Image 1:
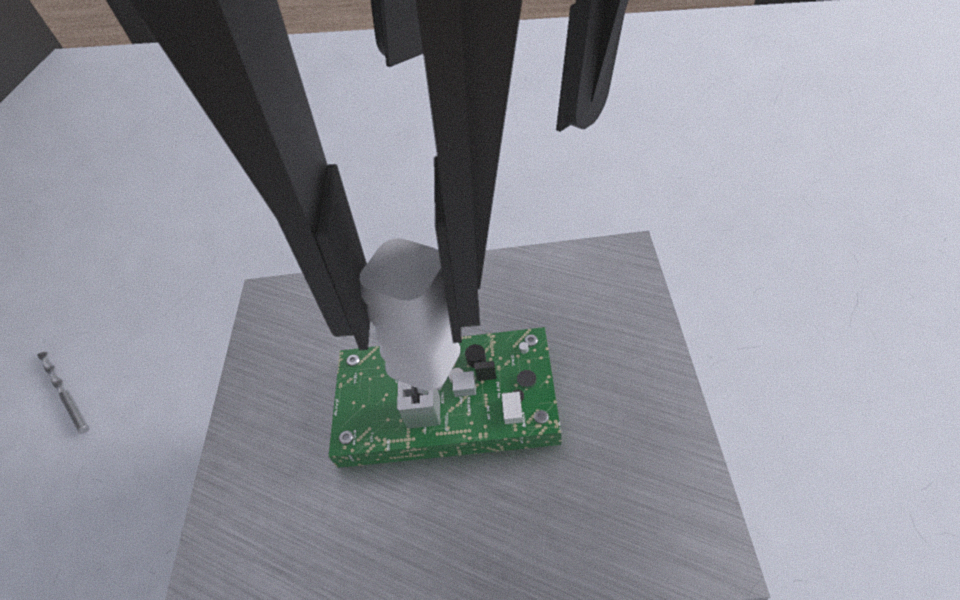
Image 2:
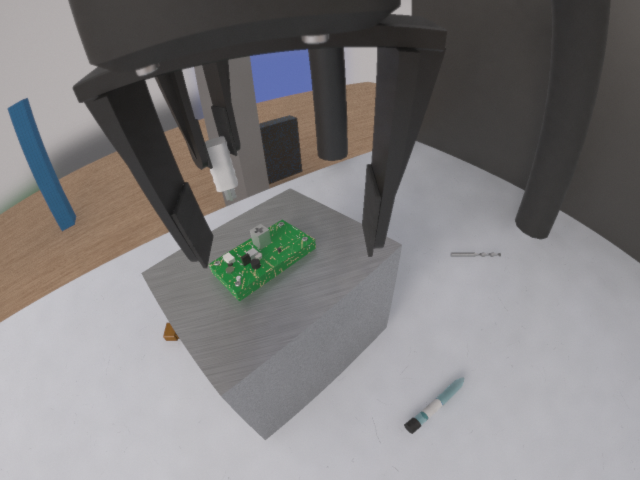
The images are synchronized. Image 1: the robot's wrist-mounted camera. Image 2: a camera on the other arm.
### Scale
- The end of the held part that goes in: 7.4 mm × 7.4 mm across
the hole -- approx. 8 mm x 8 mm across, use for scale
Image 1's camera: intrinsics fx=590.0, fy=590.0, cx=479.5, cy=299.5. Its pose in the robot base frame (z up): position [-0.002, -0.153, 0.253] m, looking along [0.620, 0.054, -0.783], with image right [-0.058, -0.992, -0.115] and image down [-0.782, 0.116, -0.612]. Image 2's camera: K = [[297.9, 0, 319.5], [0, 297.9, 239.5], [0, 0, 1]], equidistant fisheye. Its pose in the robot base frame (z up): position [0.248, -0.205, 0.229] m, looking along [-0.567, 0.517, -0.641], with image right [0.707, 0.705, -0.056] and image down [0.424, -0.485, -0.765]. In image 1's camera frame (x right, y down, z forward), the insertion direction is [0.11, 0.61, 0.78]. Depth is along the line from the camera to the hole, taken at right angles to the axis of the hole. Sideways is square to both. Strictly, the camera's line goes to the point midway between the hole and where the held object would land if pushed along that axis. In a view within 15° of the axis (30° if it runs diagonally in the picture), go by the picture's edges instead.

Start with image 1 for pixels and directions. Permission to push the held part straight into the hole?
No. Swing the held part's top 4° to the left, pivoting on its tip. Twist it 27° anticlockwise, as seen from its top. Shift the held part 4.4 mm to the left and 15.8 mm further from the camera. Then slide it straight in.
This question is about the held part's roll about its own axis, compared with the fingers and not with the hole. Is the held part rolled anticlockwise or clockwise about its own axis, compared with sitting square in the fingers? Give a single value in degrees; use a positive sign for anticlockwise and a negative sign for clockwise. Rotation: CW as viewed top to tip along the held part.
-27
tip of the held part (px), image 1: (428, 382)
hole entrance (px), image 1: (415, 392)
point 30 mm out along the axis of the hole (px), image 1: (392, 337)
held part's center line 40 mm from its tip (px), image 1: (405, 282)
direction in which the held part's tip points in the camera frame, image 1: [0.05, 0.62, 0.78]
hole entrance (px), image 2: (259, 230)
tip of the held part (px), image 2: (231, 198)
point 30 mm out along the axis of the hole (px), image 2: (251, 195)
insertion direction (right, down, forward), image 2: [0.06, 0.77, 0.64]
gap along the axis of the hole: 27.3 mm
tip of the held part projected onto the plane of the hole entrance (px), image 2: (239, 228)
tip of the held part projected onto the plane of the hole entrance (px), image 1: (445, 429)
